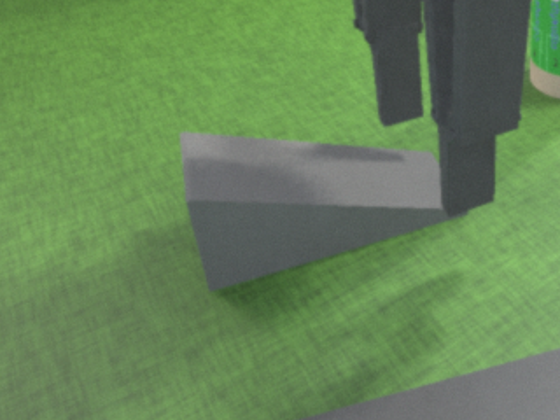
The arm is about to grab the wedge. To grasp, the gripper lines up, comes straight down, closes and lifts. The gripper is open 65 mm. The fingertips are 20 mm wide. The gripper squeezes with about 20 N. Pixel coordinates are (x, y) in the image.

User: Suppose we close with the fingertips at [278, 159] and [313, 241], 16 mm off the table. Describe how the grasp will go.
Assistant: It's held firmly, and lifts cleanly.
